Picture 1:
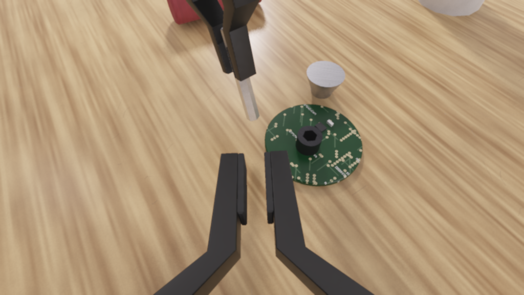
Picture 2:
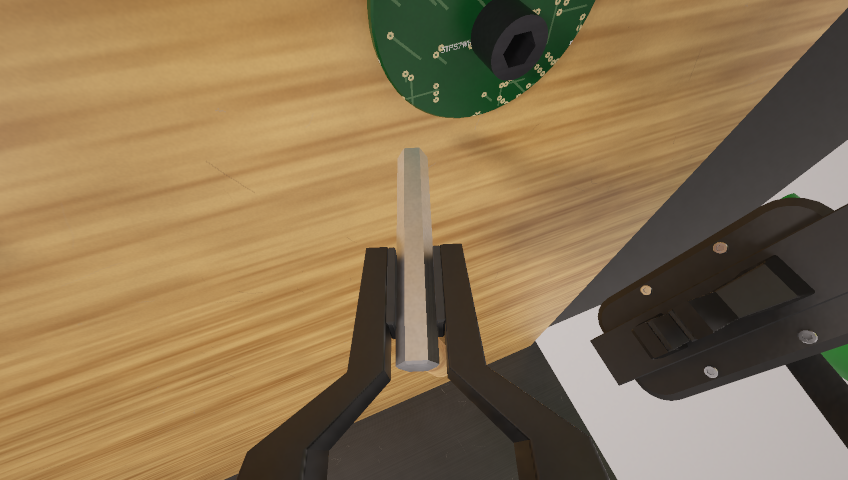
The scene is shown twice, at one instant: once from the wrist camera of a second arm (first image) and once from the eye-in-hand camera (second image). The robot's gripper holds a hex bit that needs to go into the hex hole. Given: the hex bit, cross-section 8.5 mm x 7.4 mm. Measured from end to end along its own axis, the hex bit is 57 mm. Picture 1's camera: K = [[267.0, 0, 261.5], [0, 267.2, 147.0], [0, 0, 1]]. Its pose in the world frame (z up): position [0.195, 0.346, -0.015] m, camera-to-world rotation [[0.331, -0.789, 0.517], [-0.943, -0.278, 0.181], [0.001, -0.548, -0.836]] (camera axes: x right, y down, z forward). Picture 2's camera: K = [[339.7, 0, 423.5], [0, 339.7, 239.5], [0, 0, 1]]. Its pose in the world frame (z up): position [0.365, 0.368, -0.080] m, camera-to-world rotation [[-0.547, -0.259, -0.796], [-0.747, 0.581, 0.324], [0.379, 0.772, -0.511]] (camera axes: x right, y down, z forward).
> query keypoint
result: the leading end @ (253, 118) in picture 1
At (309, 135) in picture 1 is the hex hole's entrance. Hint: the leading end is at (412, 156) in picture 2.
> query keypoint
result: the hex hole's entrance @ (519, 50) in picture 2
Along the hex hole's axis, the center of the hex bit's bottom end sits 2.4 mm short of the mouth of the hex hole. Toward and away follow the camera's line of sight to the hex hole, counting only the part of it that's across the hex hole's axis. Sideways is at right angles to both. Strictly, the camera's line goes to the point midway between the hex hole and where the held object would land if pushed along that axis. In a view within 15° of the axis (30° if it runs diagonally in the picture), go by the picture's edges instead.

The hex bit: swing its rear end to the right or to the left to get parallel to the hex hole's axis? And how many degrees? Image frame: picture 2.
17° right
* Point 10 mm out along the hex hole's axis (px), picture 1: (312, 125)
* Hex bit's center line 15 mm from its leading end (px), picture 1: (247, 97)
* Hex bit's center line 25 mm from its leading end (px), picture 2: (414, 229)
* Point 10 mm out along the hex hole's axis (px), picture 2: (541, 70)
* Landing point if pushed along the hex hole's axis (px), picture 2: (409, 151)
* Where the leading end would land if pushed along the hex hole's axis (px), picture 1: (253, 120)
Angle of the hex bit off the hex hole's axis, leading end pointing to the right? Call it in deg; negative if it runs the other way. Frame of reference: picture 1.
14
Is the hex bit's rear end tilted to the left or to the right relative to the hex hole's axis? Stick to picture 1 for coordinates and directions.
Left
